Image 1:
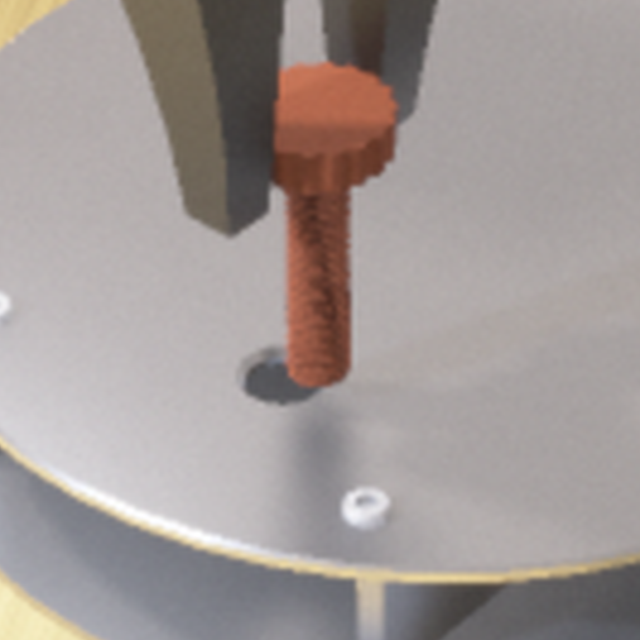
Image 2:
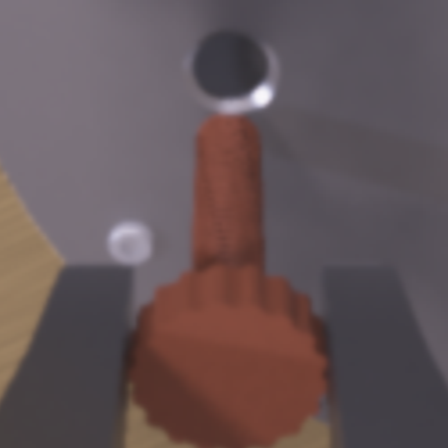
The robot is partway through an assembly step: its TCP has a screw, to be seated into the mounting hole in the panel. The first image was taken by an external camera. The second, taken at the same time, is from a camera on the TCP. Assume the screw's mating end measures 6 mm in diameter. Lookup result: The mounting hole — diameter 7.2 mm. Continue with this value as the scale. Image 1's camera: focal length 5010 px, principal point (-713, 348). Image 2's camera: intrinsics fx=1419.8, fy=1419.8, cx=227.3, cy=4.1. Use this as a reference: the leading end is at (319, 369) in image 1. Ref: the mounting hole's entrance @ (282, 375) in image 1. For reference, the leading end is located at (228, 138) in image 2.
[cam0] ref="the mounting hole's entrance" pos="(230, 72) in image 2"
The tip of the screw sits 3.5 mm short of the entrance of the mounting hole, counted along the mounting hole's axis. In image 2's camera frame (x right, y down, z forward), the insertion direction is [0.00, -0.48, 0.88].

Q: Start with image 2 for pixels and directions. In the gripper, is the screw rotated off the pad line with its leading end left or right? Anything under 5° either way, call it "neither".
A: neither

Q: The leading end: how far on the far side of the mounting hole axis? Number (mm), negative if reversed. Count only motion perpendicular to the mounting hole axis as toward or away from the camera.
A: 5

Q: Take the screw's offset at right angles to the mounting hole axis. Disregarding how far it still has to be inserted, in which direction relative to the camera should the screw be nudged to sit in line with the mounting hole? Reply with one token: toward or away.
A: toward

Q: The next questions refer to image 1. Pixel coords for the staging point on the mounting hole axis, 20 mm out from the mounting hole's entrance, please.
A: (280, 212)

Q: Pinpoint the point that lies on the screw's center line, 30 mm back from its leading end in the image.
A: (316, 118)

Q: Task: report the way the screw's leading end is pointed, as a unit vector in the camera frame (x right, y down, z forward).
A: [0.14, 0.77, 0.62]

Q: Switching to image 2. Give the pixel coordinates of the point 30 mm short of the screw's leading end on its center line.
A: (228, 370)

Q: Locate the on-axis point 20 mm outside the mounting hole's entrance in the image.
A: (231, 203)

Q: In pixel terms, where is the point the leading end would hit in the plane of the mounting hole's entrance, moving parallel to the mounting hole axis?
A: (228, 116)

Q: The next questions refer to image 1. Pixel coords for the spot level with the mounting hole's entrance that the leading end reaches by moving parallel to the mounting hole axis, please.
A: (319, 397)
